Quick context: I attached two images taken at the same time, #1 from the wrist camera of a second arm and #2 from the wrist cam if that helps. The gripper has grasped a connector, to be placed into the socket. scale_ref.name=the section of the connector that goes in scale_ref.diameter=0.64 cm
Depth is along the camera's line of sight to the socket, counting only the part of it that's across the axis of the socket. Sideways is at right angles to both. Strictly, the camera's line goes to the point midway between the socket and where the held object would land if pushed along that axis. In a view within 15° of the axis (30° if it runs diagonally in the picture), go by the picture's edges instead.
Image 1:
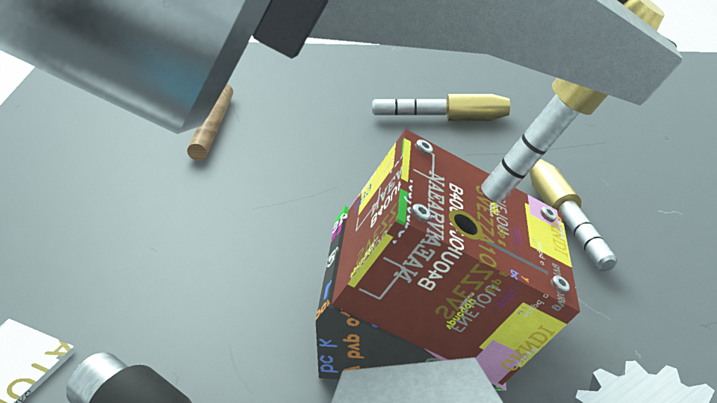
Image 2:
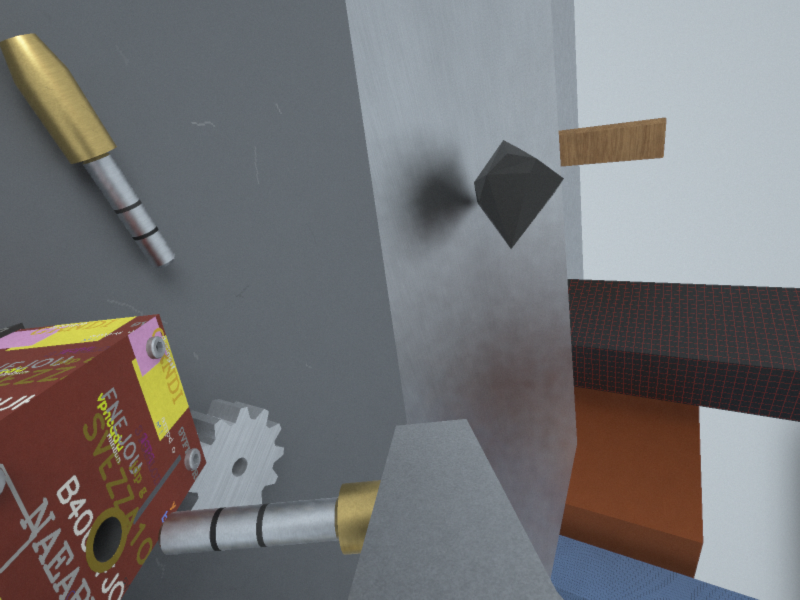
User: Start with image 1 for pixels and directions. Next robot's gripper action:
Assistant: It's lined up and straight, so guide it straight in.
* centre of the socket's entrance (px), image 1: (465, 224)
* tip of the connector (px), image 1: (490, 195)
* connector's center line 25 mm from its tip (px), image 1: (557, 115)
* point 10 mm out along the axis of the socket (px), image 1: (490, 195)
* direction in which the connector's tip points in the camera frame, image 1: [-0.48, 0.68, 0.55]
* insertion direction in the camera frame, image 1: [-0.48, 0.68, 0.55]
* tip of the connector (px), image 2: (166, 533)
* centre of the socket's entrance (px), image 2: (107, 539)
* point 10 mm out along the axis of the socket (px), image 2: (165, 533)
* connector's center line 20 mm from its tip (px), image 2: (284, 523)
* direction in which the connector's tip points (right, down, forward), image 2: [-0.99, 0.11, 0.04]
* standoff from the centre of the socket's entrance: 10 mm
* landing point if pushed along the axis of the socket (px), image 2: (108, 538)
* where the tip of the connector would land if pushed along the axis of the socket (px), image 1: (466, 224)
